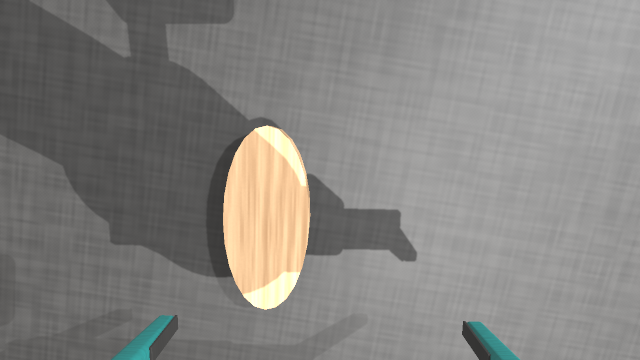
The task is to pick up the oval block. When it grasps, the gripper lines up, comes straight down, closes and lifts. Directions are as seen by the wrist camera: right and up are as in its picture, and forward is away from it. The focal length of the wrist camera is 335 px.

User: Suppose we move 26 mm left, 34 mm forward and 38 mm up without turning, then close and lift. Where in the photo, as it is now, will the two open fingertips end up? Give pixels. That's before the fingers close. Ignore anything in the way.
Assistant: (153, 214) and (378, 218)

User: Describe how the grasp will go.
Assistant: It's held firmly, and lifts cleanly.

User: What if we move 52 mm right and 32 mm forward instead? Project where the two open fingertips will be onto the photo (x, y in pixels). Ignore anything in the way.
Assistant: (314, 293) and (542, 298)

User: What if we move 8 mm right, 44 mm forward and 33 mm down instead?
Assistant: (228, 348) and (440, 352)

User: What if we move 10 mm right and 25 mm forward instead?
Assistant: (221, 298) and (460, 303)

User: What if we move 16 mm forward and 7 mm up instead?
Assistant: (193, 288) and (446, 293)

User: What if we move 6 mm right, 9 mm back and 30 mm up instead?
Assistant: (184, 249) and (490, 255)

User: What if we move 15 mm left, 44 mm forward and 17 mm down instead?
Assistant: (185, 319) and (397, 323)
